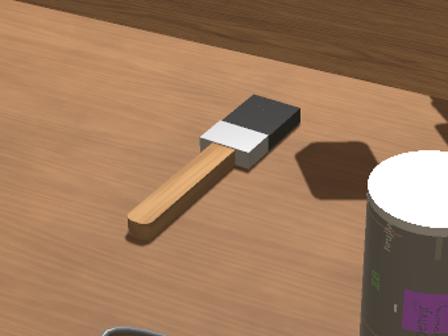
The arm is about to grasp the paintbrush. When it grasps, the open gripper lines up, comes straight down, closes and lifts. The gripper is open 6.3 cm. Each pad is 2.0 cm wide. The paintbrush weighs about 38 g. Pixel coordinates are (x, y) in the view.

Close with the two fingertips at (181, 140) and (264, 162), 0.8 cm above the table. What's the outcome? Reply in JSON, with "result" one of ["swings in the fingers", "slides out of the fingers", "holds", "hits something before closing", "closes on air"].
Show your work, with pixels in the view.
Way in: clear.
The fingers overlap it by 0.5 cm from their tips.
Width at the pads: 3.8 cm
Once gripped, the pads press on it head-on.
Weight: about 38 g
Center of mass: (223, 154), 0.3 cm horizontally from the middle of where it's gripped
The pads can hold that.
Answer: {"result": "holds"}
